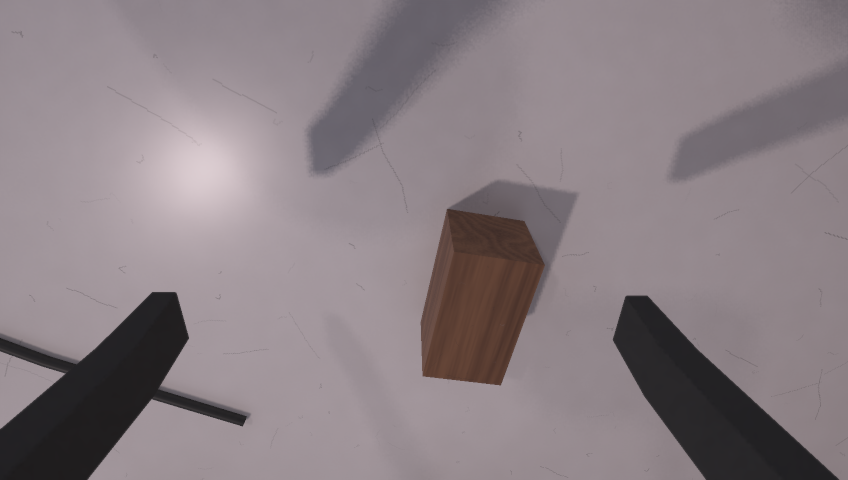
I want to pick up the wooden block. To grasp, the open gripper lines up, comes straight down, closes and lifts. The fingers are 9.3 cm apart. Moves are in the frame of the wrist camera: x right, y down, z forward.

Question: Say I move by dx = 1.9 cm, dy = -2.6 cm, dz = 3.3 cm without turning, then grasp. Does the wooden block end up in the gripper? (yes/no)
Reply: no

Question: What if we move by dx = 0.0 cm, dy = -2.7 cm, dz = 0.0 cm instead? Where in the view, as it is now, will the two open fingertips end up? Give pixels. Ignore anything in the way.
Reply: [183, 186] and [618, 193]

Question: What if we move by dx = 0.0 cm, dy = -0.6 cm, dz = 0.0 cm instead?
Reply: [183, 289] and [618, 292]

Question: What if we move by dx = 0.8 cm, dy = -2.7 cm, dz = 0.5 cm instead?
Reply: [231, 188] and [643, 195]

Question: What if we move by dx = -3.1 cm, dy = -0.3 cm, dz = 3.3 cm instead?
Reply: [132, 285] and [463, 287]

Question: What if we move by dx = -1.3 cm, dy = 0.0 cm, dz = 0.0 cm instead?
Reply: [120, 316] and [558, 318]

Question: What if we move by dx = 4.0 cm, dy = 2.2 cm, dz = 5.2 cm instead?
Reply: [391, 360] and [676, 360]
